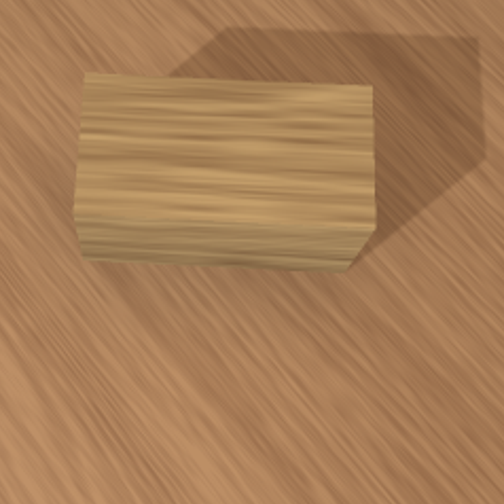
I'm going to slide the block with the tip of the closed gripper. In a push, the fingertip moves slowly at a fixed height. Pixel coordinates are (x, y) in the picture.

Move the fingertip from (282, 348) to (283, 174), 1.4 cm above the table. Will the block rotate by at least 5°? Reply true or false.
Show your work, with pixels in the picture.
In the picture, it goes mostly up.
The center of mass is at (220, 177). Projected to the push's height, it's at (218, 185).
The push's line passes right of the center of mass.
Pushing up, right of the center of mass, turns it counterclockwise.
Answer: true
